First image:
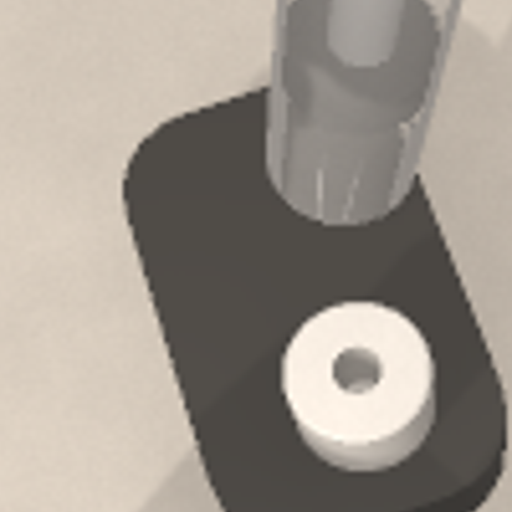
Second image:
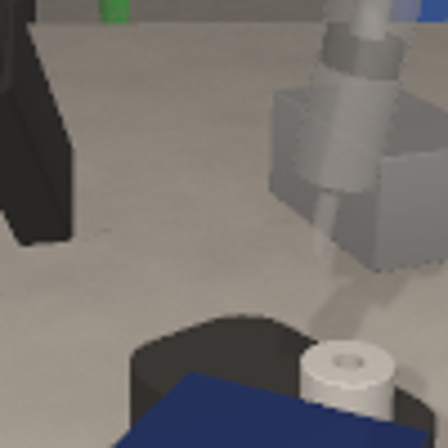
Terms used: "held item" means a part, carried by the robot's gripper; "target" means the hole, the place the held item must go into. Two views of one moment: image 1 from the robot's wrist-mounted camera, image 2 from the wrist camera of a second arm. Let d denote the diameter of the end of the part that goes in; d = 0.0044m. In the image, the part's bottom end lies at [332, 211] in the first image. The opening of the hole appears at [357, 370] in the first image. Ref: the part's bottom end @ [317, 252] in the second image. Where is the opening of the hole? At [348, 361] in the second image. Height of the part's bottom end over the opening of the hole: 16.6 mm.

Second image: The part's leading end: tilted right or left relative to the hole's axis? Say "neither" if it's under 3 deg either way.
Left

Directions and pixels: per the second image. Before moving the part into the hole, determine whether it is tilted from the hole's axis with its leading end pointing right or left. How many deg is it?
Left, 9 deg

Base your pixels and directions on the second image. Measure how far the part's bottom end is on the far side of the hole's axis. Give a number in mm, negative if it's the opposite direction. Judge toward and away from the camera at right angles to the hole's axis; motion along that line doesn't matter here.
11.0

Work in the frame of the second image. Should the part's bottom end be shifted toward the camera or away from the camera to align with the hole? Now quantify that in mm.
Toward, 11.0 mm

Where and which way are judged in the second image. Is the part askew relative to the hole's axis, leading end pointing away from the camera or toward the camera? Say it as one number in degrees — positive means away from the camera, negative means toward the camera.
-1
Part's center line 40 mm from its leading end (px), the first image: [360, 44]
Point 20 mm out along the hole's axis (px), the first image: [343, 308]
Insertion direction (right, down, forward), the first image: [0.06, 0.48, 0.87]
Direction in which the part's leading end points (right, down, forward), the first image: [-0.09, 0.44, 0.89]
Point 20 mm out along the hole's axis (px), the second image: [355, 262]
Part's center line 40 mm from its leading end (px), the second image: [364, 43]
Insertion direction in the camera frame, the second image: [-0.07, 0.89, 0.45]
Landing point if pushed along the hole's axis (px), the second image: [312, 331]
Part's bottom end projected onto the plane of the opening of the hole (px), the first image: [344, 268]
